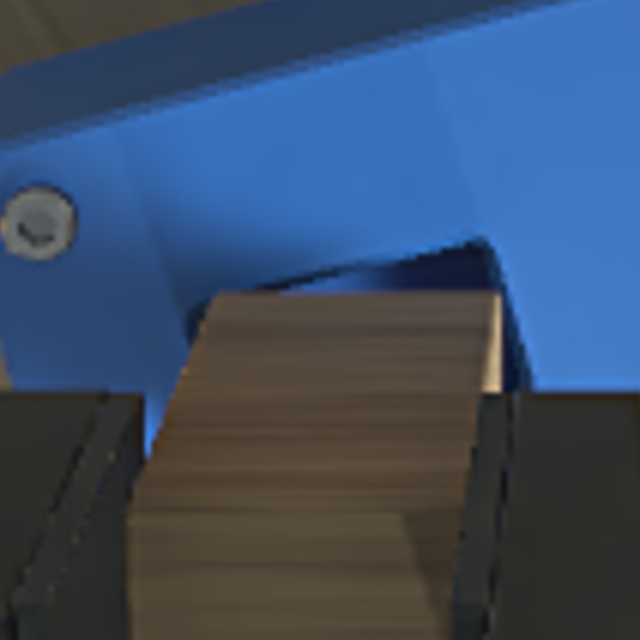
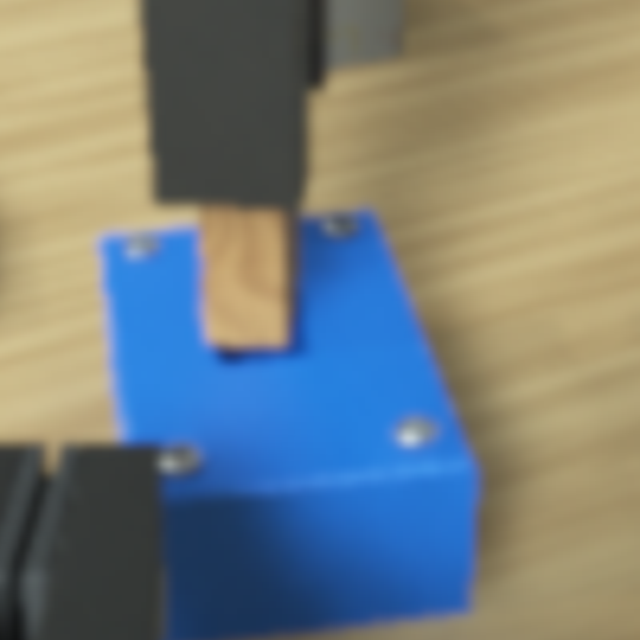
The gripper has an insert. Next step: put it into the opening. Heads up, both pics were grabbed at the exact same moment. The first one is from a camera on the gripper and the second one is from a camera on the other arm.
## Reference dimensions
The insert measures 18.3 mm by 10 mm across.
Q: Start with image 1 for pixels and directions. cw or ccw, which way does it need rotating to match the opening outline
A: ccw
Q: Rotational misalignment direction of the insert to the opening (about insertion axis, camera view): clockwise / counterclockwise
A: clockwise
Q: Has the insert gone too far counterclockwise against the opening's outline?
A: No
